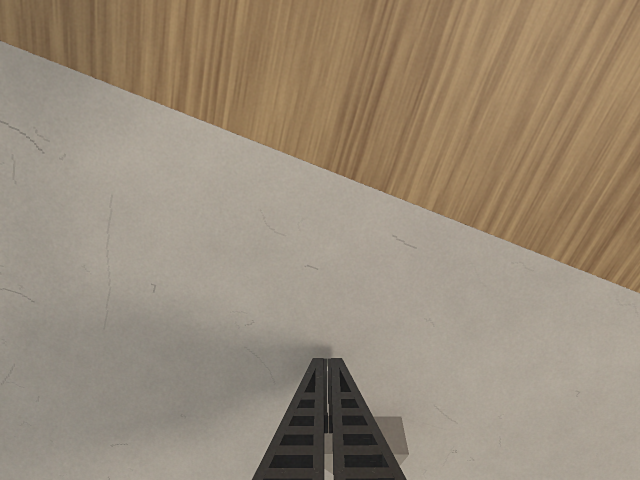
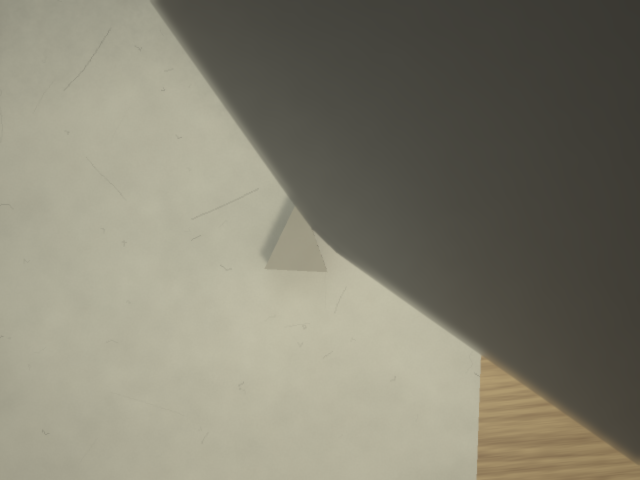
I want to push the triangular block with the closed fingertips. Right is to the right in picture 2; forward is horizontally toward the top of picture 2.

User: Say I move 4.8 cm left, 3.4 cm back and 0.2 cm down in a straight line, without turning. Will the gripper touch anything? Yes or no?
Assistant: Yes
